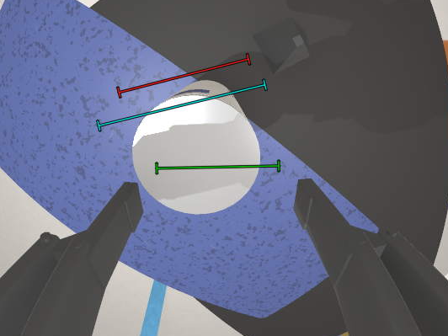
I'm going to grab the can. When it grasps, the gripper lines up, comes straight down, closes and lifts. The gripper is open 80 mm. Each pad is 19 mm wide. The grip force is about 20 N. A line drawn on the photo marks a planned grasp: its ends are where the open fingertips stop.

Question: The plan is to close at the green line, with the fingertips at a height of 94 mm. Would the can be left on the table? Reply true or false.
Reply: true
